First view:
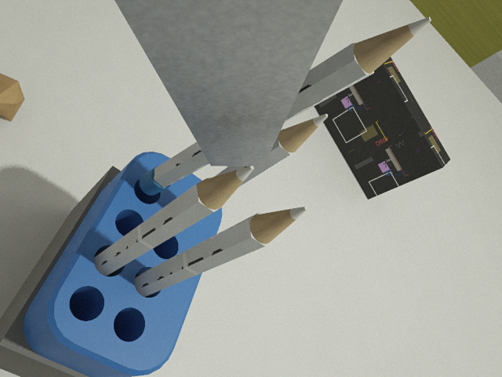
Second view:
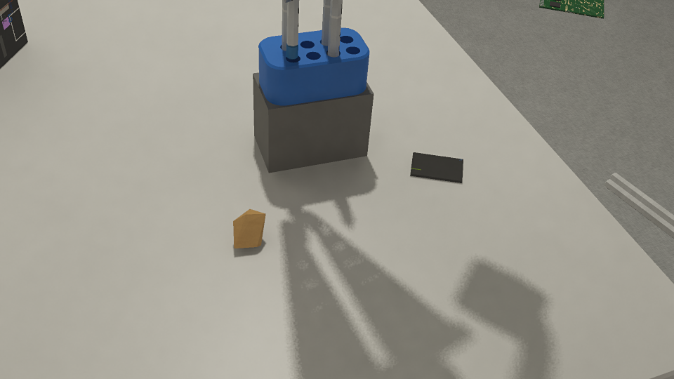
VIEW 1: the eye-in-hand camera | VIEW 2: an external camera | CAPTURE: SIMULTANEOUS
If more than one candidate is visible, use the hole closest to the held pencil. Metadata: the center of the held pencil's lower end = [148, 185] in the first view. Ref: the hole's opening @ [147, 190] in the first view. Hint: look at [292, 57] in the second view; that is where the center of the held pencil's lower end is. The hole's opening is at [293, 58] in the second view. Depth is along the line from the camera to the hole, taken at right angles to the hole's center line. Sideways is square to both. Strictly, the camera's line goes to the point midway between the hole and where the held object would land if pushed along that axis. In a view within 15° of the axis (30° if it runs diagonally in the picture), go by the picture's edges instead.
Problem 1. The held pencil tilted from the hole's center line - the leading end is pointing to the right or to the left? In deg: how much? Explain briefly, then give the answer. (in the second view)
Leading end at [292, 57]
30 mm back along its center line: [292, 16]
If it were straight, that would be at [292, 18]
The difference has a component of 0.1 px to the right
At about 1.53 px/mm, that's 0.1 / 1.53 = 0.1 mm
Its back end leans asin(0.1 / 30) = 0° that way
Answer: 0°
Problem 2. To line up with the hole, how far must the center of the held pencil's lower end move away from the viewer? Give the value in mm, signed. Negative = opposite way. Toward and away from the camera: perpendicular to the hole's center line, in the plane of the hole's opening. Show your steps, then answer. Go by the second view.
The second view: leading end at [292, 57], hole at [293, 58]
The first view: leading end at [148, 185], hole at [147, 190]
Let g be the gap along the axis, d the offset away from the second view's camera, and s the offset to the right in the second view
s ≈ -0.7 mm
In the second view it looks 0.7 mm out along the axis: 0.83 g + 0.55 d = 0.7
In the first view it looks -1.3 mm across the axis (down is positive): 1.0 d + 0.04 s = -1.3
Solving: g = 1.7 mm, d = -1.3 mm
Answer: +1.3
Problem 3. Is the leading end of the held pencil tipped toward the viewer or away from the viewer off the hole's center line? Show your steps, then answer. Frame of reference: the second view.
If it were straight, the held pencil would be seen about 57° from end-on
It's seen about 62° from end-on
Its back end leans 62 - 57 = 5° away from the viewer, so its leading end points toward the viewer
Answer: Toward
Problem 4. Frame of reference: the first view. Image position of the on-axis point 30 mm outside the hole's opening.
[189, 155]
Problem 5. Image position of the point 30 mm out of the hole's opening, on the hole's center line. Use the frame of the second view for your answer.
[293, 19]
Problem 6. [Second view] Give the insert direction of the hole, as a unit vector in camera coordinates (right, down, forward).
[-0.06, 0.73, 0.68]
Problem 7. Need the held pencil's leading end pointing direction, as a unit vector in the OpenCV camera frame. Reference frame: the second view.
[-0.05, 0.79, 0.61]
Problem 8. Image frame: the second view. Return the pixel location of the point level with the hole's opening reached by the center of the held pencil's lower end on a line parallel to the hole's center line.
[292, 59]
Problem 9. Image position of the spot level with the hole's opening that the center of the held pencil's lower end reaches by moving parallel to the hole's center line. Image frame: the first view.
[146, 187]
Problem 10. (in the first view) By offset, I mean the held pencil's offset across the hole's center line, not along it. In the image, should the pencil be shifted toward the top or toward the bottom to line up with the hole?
Toward the bottom
